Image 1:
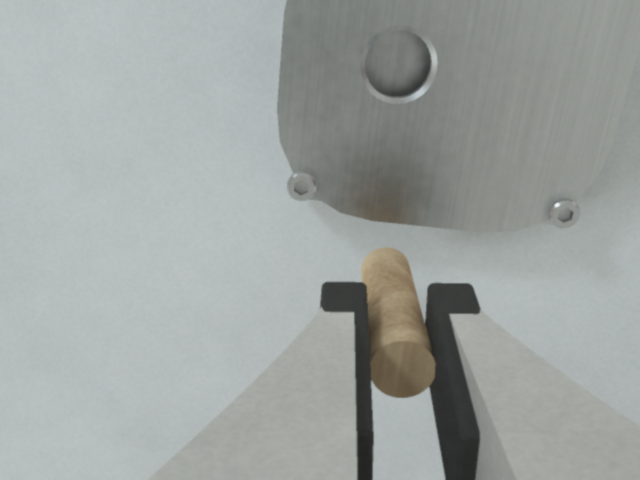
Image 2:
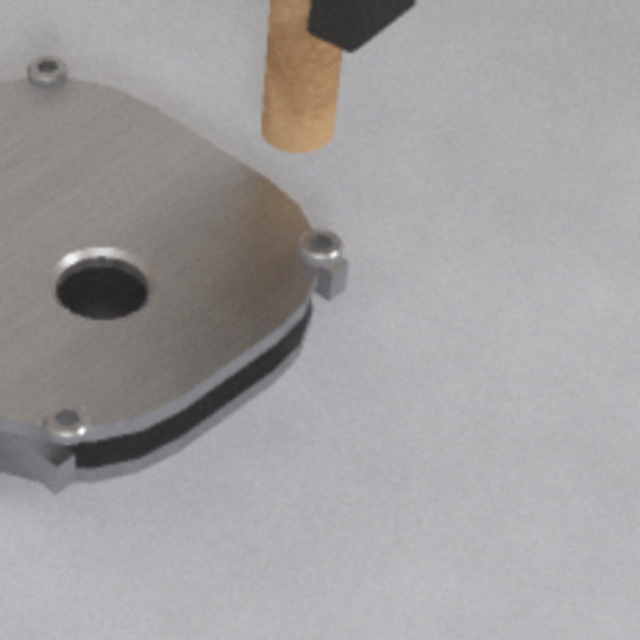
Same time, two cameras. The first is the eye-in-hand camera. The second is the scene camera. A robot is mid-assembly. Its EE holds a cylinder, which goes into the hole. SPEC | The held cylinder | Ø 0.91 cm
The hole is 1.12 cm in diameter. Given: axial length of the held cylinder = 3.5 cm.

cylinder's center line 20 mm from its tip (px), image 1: (394, 320)
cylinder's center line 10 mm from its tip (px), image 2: (303, 65)
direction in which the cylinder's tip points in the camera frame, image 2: [0.08, 0.60, 0.80]
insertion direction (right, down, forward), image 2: [0.04, 0.62, 0.78]
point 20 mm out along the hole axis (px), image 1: (409, 86)
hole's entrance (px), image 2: (102, 283)
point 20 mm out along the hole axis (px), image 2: (108, 150)
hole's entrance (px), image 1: (398, 65)
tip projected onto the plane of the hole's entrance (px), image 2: (297, 131)
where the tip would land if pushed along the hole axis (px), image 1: (385, 269)

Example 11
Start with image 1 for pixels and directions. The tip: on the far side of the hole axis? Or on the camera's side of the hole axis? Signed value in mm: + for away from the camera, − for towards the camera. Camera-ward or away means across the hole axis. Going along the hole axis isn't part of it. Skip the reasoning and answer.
36.1

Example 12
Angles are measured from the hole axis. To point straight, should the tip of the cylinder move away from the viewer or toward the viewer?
toward

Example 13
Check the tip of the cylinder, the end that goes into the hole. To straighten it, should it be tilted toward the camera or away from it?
Toward the camera
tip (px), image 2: (297, 129)
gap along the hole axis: 0.3 mm
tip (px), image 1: (385, 269)

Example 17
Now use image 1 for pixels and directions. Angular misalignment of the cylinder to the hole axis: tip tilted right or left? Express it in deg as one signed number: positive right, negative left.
-1.0

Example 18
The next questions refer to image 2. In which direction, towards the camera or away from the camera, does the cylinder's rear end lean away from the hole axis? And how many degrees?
1.6° towards

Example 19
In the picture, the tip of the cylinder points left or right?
right
